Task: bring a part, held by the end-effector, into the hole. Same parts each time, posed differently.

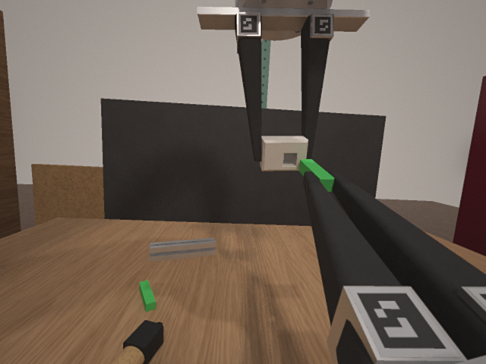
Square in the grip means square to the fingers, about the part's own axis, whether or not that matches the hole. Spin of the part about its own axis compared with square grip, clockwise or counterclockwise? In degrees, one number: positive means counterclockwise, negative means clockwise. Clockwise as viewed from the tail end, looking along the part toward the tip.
0
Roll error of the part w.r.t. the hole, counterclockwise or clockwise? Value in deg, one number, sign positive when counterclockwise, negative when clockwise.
0
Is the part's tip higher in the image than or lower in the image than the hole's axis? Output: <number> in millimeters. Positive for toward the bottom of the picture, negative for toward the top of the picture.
3.8
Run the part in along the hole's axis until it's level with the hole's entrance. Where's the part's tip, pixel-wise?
[304, 164]
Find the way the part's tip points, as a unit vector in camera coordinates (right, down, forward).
[-0.04, -0.37, 0.93]
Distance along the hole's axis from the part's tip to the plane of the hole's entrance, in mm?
1.6 mm

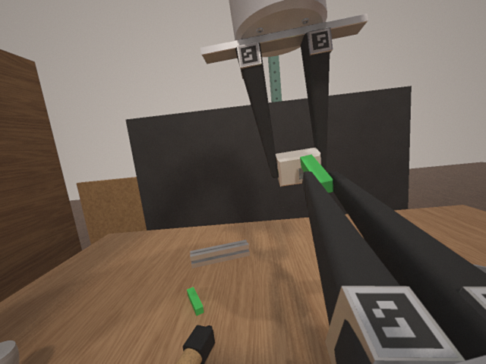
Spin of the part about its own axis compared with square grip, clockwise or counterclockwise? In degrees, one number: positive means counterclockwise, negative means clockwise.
13
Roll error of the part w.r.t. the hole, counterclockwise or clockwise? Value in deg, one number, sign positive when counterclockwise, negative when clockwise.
4
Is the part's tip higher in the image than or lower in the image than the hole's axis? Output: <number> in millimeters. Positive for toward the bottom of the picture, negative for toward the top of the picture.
-13.5
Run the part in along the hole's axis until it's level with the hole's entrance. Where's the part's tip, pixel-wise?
[304, 157]
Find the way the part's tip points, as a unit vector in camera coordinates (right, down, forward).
[-0.02, -0.47, 0.88]
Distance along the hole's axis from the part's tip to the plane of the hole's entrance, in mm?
6.4 mm

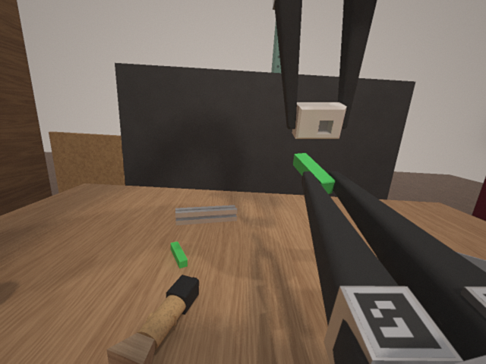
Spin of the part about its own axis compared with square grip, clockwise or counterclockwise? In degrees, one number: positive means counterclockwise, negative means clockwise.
0
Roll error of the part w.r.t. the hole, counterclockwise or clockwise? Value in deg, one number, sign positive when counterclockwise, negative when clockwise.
0
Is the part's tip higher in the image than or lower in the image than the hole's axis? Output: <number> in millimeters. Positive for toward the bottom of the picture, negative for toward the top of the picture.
20.7
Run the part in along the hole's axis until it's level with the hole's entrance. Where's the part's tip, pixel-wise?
[295, 152]
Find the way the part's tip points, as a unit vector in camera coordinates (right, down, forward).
[-0.19, -0.52, 0.83]
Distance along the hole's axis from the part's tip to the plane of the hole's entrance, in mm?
11.6 mm

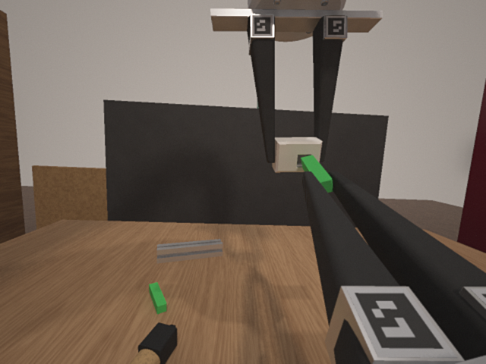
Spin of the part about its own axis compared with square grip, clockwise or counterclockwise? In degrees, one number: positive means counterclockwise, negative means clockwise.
15
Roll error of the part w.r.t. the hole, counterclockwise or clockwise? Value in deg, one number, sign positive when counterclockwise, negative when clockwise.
15
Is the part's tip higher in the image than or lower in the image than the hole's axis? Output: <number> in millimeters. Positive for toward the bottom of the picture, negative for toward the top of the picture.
0.1
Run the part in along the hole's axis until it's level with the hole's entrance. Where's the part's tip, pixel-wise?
[307, 161]
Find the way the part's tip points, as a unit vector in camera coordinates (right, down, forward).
[0.01, -0.45, 0.89]
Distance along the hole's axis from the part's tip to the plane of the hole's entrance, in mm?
0.6 mm

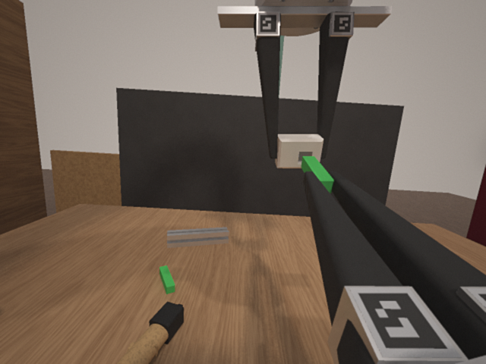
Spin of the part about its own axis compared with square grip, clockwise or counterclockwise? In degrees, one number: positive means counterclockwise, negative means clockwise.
0
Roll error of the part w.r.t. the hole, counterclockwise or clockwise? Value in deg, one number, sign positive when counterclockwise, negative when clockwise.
0
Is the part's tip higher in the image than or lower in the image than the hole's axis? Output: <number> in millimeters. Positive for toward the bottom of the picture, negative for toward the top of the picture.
0.0
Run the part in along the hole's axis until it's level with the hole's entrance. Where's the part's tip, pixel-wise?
[305, 158]
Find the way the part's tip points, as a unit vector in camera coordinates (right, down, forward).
[0.01, -0.45, 0.89]
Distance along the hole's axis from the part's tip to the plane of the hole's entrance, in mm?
7.5 mm

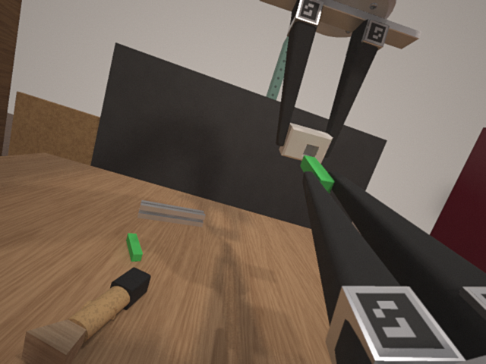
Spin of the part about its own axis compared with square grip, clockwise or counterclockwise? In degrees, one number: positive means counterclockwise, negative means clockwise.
-11
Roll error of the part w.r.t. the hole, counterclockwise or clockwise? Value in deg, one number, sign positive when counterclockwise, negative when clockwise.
4
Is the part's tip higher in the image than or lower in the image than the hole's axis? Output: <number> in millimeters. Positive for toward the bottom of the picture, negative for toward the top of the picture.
4.0
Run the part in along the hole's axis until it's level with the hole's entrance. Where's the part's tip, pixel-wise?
[303, 156]
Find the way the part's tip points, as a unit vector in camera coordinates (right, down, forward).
[0.01, -0.45, 0.89]
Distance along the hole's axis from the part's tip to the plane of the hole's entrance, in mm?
11.6 mm

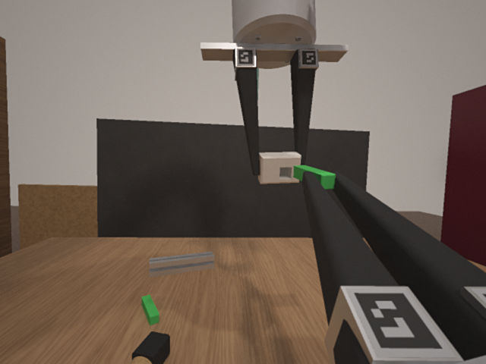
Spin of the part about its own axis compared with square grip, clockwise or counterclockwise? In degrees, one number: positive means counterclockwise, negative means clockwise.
1
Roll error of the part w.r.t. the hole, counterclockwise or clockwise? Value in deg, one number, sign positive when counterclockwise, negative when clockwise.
0
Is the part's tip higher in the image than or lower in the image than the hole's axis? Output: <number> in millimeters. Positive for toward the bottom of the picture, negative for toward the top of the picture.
-6.8
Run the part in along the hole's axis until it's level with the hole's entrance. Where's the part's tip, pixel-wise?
[292, 165]
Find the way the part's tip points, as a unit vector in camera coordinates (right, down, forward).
[-0.18, -0.20, 0.96]
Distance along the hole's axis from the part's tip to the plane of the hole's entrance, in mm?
16.8 mm

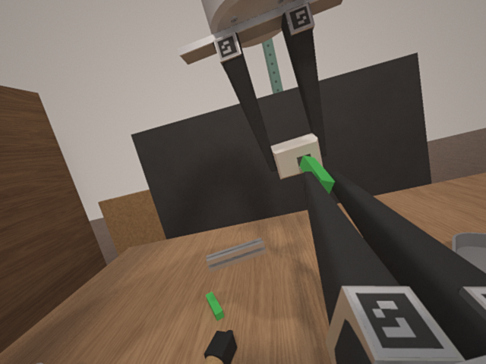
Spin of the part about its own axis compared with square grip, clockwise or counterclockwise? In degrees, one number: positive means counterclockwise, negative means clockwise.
-12
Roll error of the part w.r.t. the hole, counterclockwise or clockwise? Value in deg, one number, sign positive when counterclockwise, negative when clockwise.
-30
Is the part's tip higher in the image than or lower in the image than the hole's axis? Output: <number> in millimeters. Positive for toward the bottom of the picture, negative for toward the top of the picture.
-0.3
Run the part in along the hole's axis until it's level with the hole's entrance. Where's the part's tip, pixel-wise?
[306, 161]
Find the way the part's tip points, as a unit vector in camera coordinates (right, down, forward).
[-0.01, -0.45, 0.89]
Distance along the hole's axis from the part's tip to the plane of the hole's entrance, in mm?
0.2 mm
